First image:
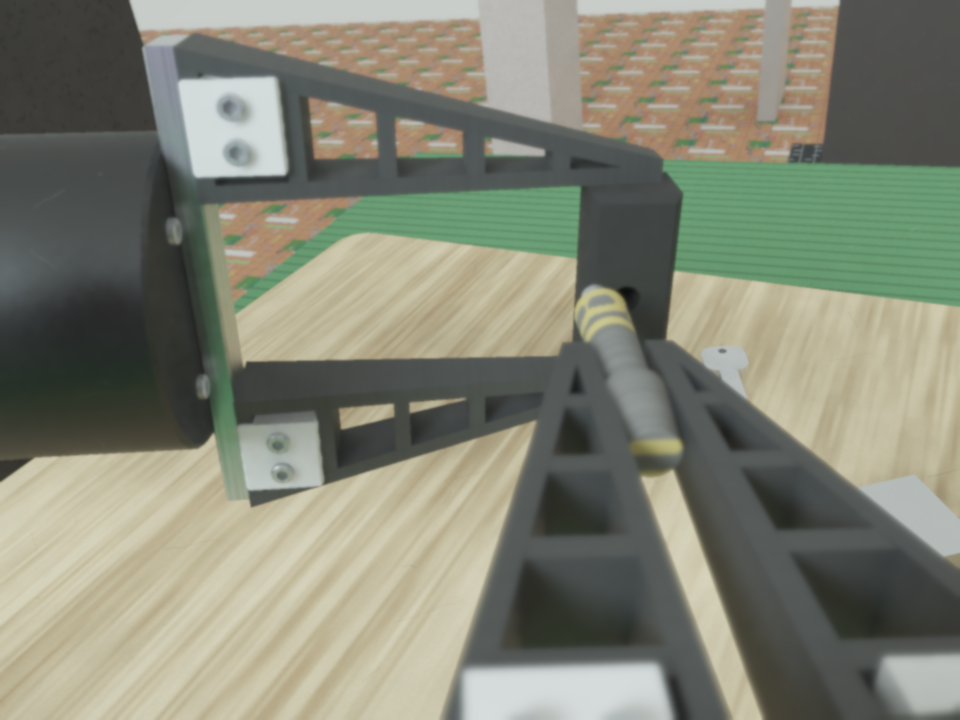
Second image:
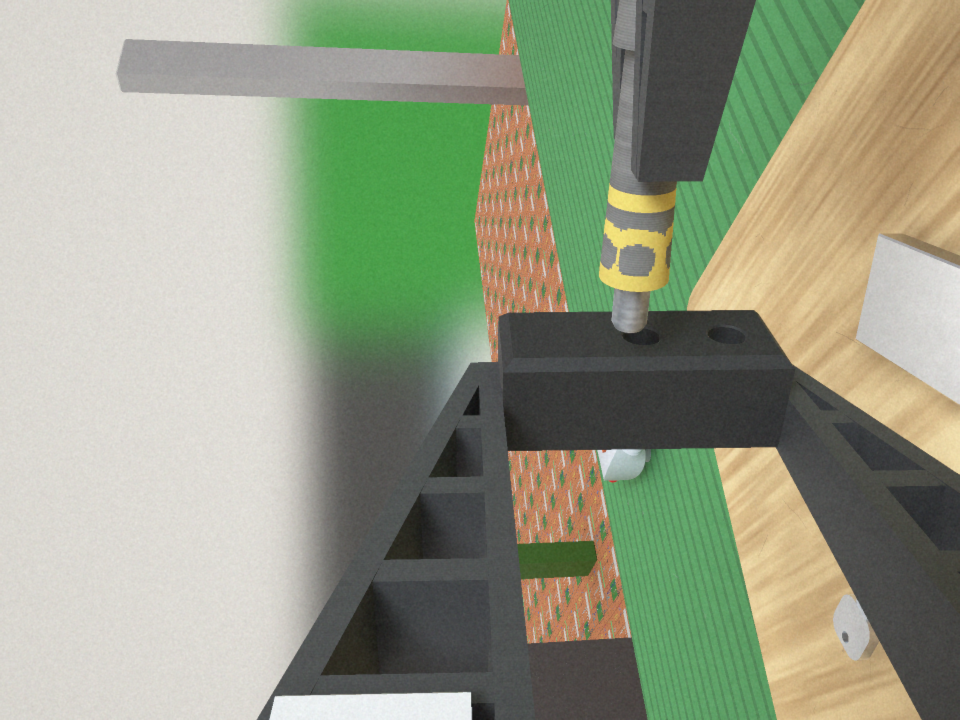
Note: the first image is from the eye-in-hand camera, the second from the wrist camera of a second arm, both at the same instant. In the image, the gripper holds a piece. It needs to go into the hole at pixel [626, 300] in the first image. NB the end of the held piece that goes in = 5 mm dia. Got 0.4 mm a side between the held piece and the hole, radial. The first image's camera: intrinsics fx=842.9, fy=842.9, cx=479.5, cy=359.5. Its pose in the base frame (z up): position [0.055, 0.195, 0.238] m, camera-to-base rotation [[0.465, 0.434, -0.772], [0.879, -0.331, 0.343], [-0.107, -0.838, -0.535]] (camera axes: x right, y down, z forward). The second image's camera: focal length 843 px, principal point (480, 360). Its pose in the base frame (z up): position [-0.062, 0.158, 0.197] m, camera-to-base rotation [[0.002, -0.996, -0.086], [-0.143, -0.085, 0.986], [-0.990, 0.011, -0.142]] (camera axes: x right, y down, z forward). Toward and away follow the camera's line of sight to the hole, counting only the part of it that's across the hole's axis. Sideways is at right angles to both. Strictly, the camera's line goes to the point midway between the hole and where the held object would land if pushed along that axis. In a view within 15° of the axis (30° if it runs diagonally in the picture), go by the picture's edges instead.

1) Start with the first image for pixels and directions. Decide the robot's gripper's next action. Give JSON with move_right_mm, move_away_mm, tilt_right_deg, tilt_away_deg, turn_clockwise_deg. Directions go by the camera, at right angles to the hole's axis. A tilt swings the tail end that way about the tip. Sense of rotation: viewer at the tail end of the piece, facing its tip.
{"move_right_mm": 5.5, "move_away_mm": 6.7, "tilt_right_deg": 0, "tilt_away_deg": 0, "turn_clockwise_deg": 0}
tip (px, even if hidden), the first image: (593, 295)
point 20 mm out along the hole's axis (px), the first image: (646, 345)
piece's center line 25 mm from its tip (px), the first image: (616, 355)
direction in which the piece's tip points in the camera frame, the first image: [-0.04, -0.48, 0.88]
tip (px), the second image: (628, 325)
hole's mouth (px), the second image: (641, 335)
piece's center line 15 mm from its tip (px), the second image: (638, 228)
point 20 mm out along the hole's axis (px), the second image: (654, 213)
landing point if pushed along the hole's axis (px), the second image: (625, 360)
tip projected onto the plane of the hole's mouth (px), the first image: (589, 283)
